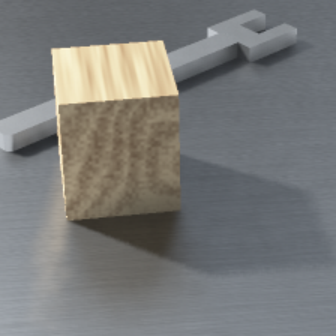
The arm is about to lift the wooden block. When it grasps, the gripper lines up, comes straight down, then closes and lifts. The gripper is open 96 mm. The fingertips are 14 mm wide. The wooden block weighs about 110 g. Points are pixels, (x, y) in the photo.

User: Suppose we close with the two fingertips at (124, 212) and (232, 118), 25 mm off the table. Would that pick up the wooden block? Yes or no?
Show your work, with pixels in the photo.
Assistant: Way in: clear.
The fingers overlap it by 37 mm from their tips.
They meet a corner or a slope.
That's too steep for friction to hold.
Answer: No
